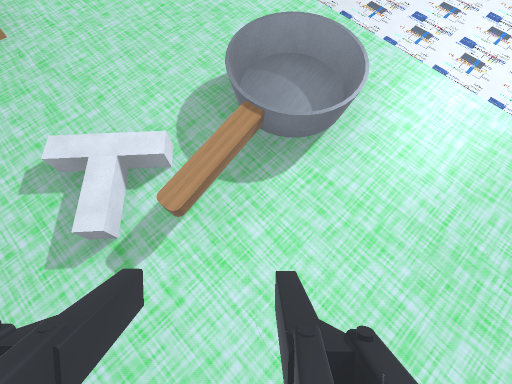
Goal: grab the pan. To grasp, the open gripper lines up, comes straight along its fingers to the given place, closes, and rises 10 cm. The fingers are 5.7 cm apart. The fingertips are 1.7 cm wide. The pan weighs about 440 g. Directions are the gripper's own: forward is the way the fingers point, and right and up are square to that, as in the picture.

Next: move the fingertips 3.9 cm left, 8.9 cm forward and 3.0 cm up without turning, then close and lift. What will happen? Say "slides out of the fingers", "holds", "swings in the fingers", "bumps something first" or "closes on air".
slides out of the fingers

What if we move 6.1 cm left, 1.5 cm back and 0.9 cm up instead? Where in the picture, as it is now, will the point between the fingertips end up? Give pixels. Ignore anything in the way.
(39, 281)

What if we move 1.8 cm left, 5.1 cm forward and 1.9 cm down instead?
(195, 278)

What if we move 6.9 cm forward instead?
(227, 241)

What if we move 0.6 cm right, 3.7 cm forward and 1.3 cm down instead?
(232, 279)

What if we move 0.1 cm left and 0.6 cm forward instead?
(209, 281)

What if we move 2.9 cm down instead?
(209, 351)

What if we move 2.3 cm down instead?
(209, 337)
